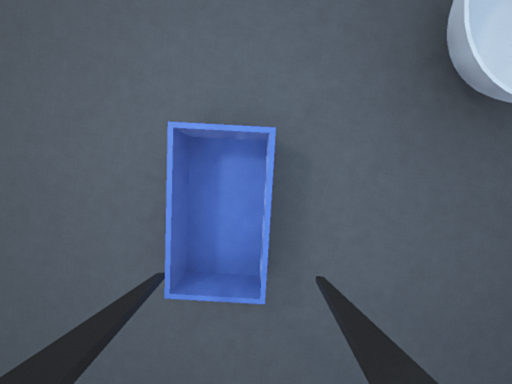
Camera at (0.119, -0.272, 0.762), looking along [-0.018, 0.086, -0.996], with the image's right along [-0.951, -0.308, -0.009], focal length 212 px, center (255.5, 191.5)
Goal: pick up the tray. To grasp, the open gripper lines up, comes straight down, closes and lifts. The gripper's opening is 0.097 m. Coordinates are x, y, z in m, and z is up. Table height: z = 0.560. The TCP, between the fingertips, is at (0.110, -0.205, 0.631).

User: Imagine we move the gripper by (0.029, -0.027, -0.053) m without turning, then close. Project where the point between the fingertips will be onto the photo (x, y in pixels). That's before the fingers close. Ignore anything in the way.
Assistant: (222, 210)

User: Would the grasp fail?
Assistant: No.
